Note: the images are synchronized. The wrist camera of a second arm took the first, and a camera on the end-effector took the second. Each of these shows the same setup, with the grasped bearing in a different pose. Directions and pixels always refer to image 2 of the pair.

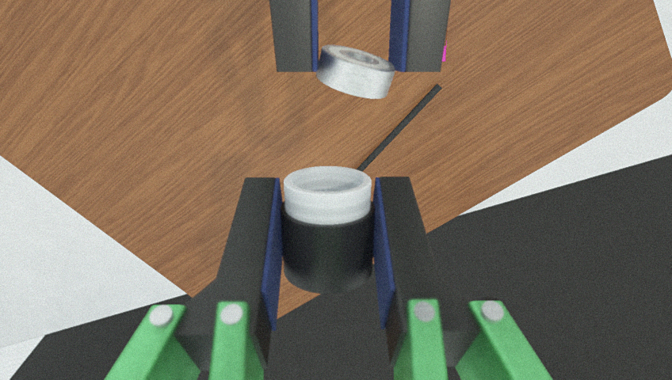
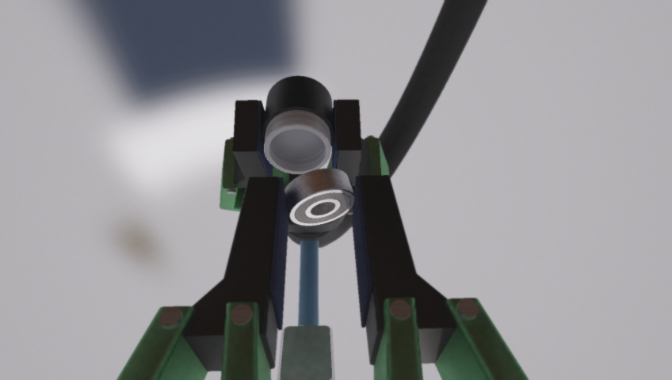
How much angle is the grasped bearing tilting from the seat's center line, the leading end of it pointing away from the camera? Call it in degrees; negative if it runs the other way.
-10

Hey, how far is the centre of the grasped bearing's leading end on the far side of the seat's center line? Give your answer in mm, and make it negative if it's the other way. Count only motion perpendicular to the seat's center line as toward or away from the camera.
-8.3

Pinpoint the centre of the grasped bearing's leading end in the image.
(316, 188)

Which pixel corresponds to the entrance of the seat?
(297, 151)

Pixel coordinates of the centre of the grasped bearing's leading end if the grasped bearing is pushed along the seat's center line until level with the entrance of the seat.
(316, 135)

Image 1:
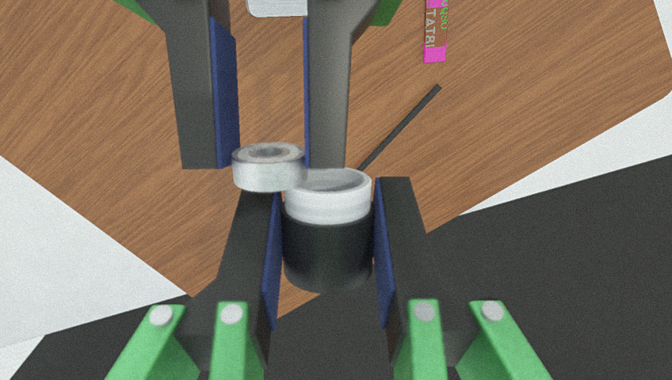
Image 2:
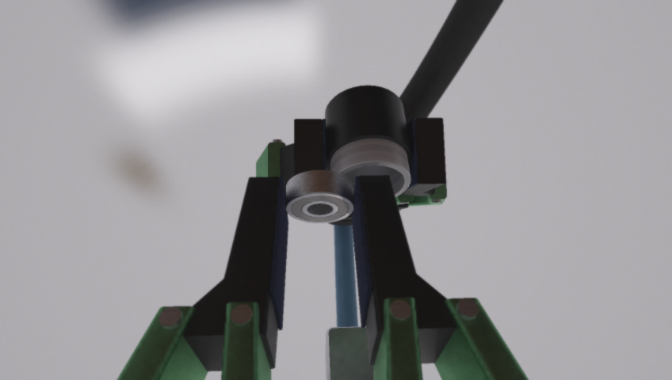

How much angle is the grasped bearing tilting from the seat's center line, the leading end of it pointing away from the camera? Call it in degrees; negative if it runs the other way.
-2

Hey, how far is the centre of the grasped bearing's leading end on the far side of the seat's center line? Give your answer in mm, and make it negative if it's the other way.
-1.0

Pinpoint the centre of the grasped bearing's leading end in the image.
(319, 187)

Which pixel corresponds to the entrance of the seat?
(370, 184)

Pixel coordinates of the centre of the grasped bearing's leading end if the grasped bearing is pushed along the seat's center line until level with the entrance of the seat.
(319, 186)

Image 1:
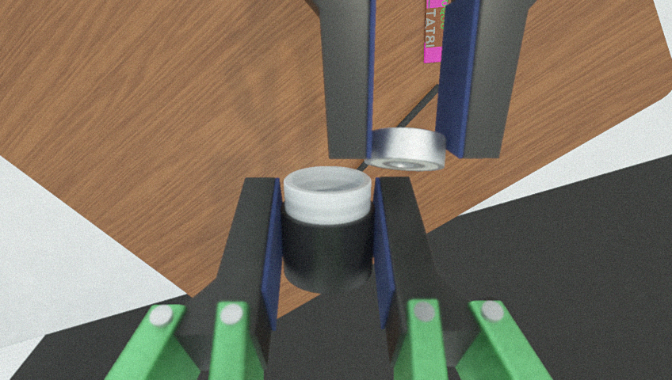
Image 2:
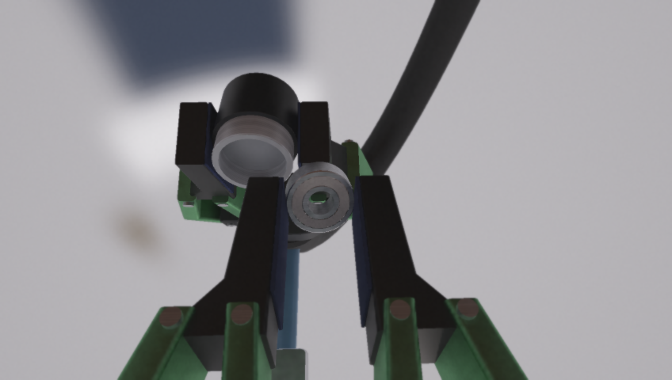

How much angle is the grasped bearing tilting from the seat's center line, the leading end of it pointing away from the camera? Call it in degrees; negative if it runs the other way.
26

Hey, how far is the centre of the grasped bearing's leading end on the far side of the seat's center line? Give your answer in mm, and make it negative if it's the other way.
4.8

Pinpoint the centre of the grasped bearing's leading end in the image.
(318, 192)

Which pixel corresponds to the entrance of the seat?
(253, 164)

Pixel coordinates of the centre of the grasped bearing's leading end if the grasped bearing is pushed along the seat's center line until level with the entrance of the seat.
(318, 178)

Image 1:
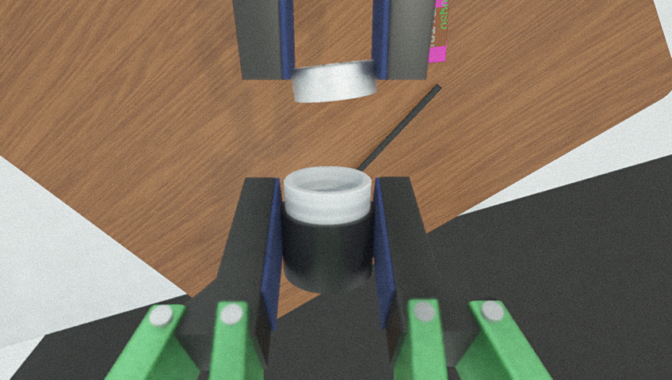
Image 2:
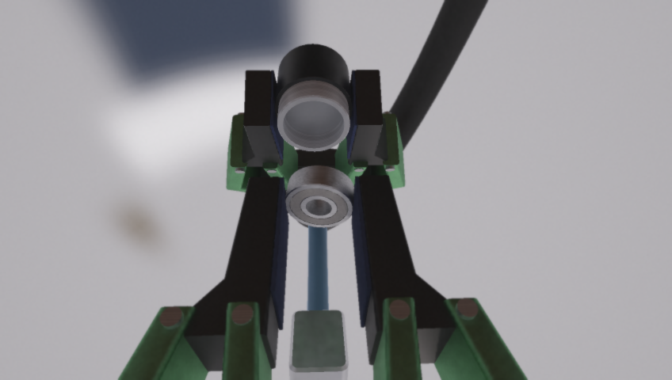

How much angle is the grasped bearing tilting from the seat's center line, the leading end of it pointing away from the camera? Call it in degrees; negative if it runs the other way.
1

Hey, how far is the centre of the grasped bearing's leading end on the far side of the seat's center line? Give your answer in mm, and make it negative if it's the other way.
5.5

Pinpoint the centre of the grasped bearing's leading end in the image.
(321, 188)

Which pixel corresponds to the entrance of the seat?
(313, 126)

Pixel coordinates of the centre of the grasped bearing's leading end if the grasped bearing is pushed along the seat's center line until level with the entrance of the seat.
(320, 137)
